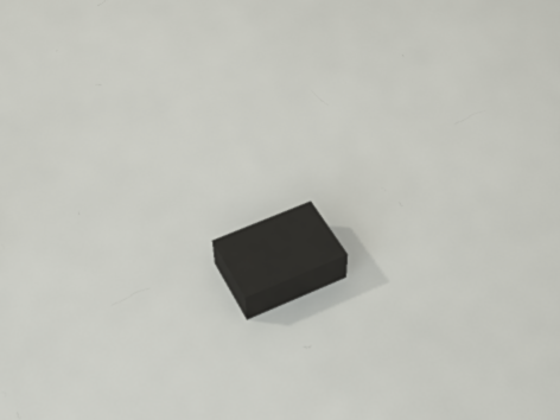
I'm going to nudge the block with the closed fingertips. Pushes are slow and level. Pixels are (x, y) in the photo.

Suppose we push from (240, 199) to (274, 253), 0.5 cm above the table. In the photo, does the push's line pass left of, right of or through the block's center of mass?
Through it

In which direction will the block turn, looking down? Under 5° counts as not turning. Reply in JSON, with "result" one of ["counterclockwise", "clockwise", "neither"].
{"result": "neither"}
